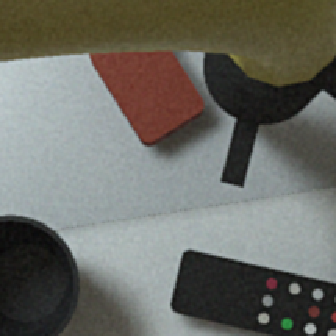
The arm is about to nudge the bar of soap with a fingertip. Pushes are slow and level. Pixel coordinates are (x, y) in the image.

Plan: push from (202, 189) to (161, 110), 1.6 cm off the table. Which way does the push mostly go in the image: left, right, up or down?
up

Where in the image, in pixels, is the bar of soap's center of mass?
(146, 82)

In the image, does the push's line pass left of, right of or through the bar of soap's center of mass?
Through it

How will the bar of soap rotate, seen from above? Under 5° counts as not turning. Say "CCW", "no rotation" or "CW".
no rotation
